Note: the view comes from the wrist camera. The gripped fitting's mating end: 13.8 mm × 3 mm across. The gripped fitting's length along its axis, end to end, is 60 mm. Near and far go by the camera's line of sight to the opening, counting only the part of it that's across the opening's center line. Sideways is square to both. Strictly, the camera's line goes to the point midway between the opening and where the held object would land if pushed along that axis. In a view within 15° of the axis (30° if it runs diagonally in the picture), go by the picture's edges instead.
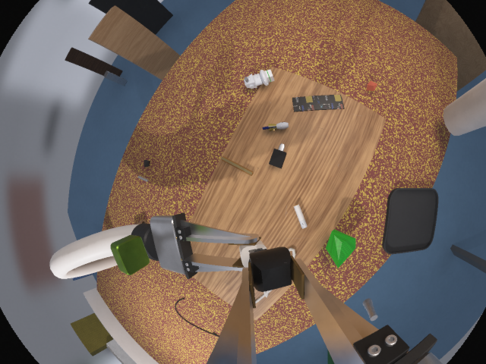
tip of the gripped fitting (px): [260, 250]
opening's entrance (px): [255, 251]
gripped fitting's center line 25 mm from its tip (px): [266, 260]
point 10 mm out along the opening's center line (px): [257, 254]
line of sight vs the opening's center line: 25°
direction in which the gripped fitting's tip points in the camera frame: [-0.12, 0.02, 0.99]
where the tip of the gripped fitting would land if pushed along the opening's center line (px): [260, 250]

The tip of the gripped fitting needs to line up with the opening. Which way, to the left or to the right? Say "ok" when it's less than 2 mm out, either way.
left

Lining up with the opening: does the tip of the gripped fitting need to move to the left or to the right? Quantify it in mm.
left, 4.4 mm
